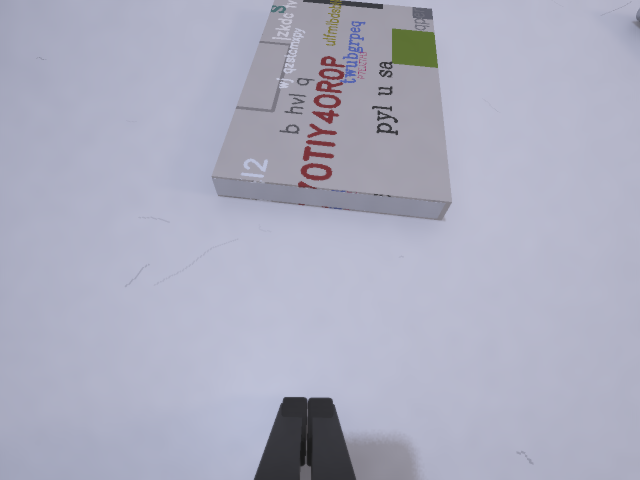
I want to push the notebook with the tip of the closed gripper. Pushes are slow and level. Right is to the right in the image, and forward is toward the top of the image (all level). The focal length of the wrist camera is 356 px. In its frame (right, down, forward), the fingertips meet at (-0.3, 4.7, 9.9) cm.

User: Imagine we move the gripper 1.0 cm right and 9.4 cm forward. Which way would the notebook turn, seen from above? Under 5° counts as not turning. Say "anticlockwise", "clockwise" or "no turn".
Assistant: no turn

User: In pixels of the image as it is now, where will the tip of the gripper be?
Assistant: (335, 160)
